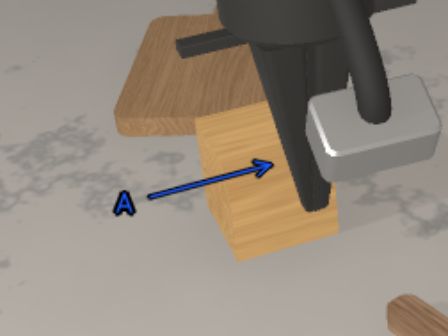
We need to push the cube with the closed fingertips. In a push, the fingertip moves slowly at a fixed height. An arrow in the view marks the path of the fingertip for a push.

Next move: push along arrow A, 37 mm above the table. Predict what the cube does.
It slides along with almost no turn.
